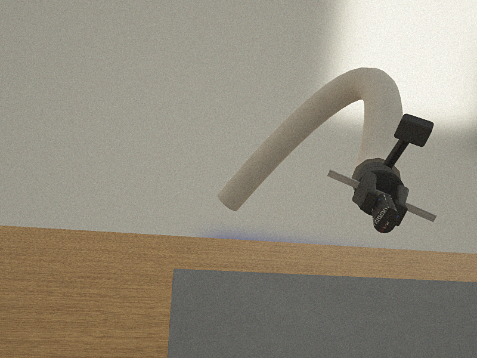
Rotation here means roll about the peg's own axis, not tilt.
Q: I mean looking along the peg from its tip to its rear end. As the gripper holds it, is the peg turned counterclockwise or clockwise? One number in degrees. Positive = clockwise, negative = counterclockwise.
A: +9
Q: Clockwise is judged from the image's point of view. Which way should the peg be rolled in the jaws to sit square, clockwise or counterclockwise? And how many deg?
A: counterclockwise, 9°
